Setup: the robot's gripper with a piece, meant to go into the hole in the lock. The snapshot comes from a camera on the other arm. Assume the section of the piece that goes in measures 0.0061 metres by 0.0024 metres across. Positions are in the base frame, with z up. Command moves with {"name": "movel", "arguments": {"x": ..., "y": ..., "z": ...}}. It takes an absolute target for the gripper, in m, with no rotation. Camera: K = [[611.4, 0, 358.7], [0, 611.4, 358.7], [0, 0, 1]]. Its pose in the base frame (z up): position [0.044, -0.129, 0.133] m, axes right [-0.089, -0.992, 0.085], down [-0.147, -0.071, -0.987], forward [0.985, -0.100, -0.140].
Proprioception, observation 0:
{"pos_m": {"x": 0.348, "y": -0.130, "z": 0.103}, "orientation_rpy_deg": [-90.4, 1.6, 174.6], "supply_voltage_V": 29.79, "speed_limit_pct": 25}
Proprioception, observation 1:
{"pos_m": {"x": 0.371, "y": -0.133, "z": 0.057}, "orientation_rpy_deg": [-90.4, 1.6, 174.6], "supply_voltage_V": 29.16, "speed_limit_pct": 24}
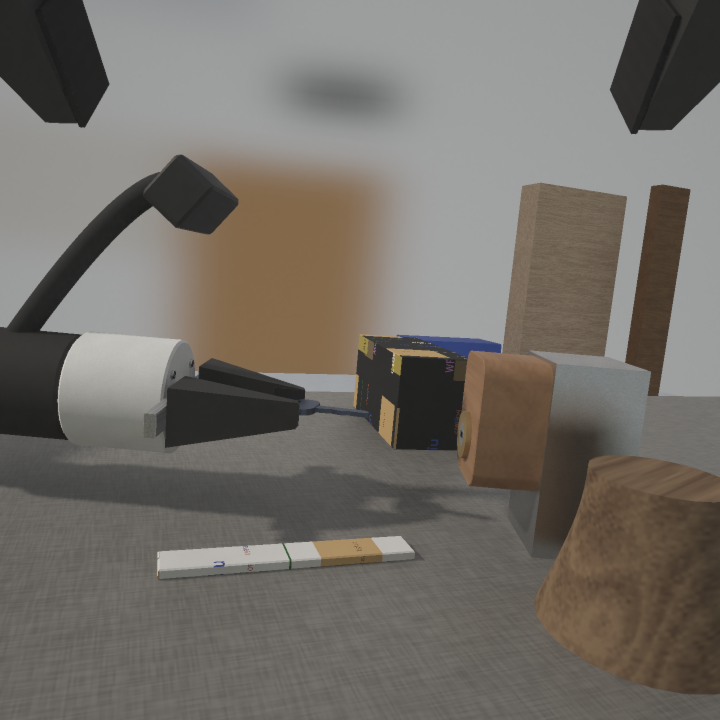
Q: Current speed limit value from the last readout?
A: 24%
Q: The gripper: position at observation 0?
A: {"x": 0.348, "y": -0.130, "z": 0.103}
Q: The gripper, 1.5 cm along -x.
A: {"name": "movel", "arguments": {"x": 0.356, "y": -0.133, "z": 0.057}}
